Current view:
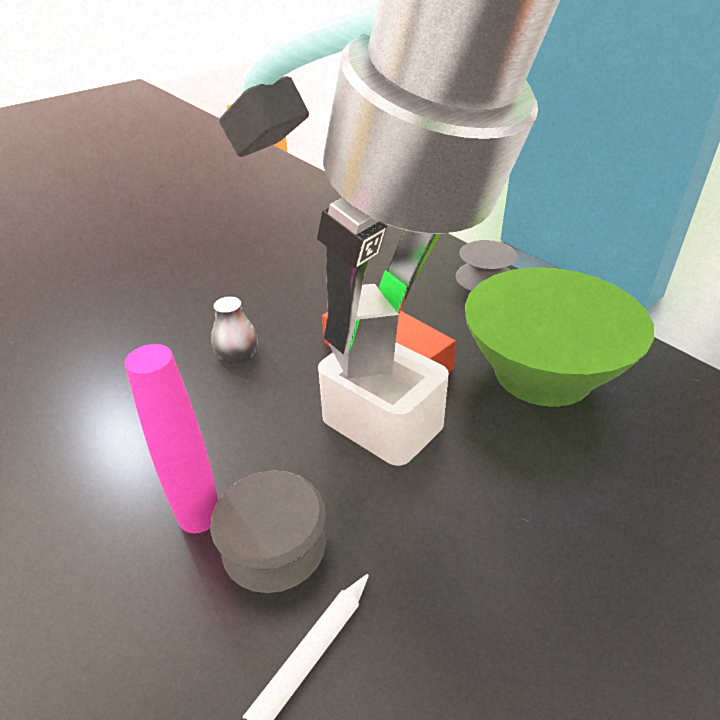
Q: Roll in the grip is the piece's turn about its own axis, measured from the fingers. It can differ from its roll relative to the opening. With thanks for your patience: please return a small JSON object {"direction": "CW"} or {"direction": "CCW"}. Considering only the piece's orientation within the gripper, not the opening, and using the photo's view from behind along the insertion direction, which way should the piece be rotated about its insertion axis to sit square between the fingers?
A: {"direction": "CCW"}

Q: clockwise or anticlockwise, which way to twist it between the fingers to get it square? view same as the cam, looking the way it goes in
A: anticlockwise

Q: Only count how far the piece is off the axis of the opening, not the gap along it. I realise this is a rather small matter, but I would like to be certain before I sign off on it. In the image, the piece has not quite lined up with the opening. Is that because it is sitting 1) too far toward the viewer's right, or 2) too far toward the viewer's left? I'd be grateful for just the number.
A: 2

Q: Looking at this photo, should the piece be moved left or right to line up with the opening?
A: It should be moved right.

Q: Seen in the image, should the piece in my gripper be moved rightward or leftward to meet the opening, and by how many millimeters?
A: Rightward, 13.5 mm

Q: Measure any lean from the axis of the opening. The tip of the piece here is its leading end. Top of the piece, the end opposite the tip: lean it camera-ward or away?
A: Camera-ward

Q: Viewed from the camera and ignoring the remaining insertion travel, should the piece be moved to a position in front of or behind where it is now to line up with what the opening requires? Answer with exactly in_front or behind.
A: in_front

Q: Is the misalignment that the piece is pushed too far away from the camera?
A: Yes

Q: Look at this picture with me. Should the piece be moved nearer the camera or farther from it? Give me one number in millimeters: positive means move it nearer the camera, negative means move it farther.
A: +11.1 mm

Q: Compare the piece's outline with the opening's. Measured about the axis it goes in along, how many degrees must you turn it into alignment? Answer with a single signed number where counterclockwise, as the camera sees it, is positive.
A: +31 degrees

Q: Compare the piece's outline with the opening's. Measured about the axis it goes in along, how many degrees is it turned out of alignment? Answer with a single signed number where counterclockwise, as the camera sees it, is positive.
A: -31 degrees

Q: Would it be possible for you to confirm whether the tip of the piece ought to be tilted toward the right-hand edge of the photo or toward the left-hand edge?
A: It ought to be tilted toward the right-hand edge.
